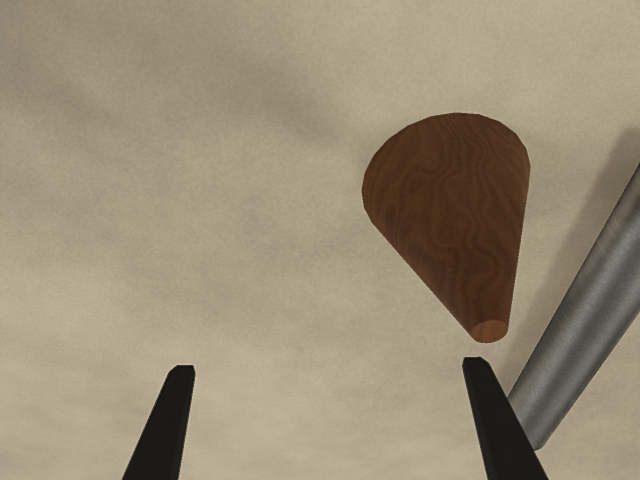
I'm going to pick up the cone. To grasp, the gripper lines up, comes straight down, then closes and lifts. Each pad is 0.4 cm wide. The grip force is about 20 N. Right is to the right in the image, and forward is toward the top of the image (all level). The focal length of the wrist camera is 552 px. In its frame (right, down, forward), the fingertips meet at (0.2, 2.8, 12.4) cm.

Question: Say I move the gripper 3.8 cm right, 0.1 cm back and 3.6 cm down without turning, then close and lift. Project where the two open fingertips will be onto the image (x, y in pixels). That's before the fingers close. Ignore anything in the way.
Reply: (356, 260) and (575, 253)

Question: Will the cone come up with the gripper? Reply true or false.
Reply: true

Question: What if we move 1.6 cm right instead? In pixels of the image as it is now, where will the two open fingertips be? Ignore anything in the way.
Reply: (265, 368) and (533, 361)
